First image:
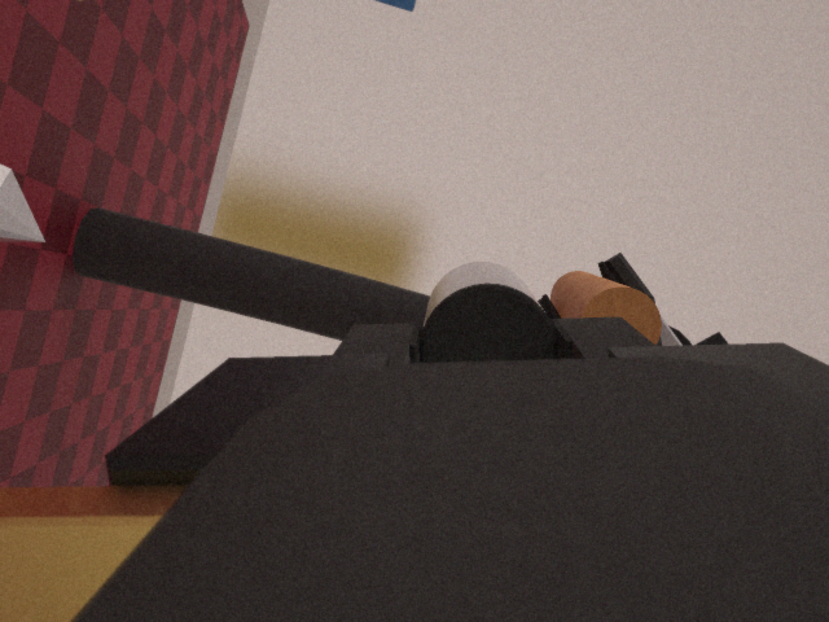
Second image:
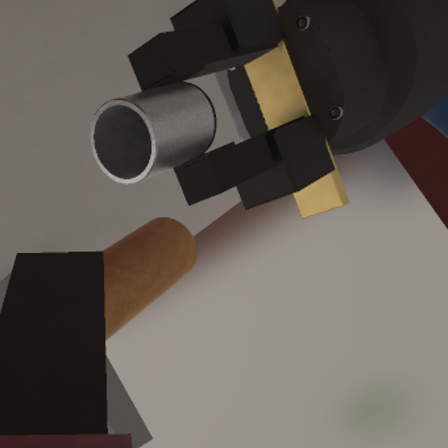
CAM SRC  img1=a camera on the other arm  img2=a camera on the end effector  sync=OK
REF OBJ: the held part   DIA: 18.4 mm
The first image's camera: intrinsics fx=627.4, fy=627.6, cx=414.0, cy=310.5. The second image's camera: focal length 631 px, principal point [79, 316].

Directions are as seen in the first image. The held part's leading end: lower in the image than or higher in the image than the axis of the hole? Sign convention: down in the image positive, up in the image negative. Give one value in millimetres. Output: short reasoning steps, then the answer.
Tip at [620, 326], hole at [480, 314]
Gap along the axis ≈ 5.1 mm
Pushed straight in, it lands at [626, 331]
Its miss has a component of 14.6 px down in the image
Scale that way ≈ 4.34 px/mm
Offset = 14.6 / 4.34 = 3.4 mm
Answer: 3.4
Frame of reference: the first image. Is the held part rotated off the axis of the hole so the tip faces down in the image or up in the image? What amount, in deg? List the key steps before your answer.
Tip at [620, 326]
50 mm back along its center line: [587, 304]
If it were straight, that would be at [579, 289]
The difference has a component of 14.3 px down in the image
At about 3.18 px/mm, that's 14.3 / 3.18 = 4.5 mm
Its tail end leans asin(4.5 / 50) = 5° that way, so its tip points up in the image
Answer: Up, 5°
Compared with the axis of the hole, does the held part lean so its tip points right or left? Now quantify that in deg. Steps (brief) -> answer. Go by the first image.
Tip at [620, 326]
50 mm back along its center line: [587, 304]
If it were straight, that would be at [579, 289]
The difference has a component of 9.4 px right
At about 3.27 px/mm, that's 9.4 / 3.27 = 2.9 mm
Its tail end leans asin(2.9 / 50) = 3° that way, so its tip points left
Answer: Left, 3°
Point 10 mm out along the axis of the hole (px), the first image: [479, 306]
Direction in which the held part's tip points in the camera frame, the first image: [-0.12, 0.11, -0.99]
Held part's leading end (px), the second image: [167, 248]
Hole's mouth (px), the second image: [121, 142]
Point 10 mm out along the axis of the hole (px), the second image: [99, 150]
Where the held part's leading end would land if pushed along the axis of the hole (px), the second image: [177, 242]
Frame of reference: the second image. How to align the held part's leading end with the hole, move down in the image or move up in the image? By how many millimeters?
Up, 32.4 mm
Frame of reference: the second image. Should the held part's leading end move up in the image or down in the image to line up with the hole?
Up
